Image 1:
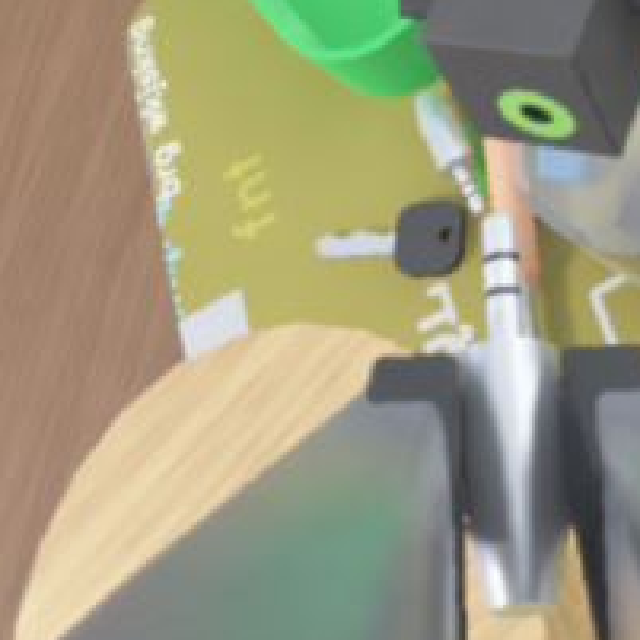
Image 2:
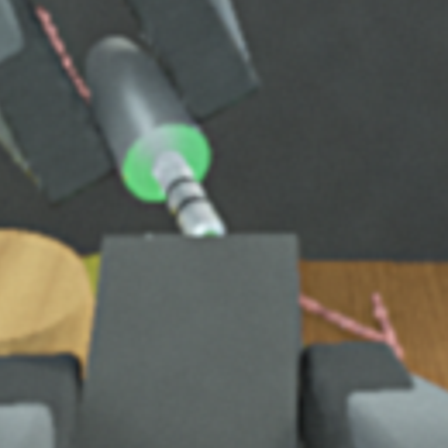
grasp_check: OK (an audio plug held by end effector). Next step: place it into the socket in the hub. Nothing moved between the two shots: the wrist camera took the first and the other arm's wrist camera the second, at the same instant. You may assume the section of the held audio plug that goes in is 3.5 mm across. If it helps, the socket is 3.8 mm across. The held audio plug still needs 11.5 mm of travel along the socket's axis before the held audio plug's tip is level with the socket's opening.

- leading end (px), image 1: (499, 217)
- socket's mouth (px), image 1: (536, 114)
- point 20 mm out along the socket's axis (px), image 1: (469, 288)
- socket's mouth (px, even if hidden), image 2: (197, 322)
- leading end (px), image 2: (208, 240)
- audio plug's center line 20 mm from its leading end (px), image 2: (150, 133)
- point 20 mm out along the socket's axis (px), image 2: (207, 170)
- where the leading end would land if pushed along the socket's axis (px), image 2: (202, 331)
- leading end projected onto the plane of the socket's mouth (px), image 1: (536, 120)
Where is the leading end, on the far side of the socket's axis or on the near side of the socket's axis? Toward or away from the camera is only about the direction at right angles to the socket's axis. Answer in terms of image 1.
far side
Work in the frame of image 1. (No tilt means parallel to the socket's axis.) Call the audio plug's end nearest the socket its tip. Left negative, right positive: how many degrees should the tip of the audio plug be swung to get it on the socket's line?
23°
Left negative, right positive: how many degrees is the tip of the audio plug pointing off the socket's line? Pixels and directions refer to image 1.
-23°
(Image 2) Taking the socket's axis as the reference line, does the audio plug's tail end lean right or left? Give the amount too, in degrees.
left, 21°
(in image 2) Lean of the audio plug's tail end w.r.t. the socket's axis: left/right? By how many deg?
left, 21°
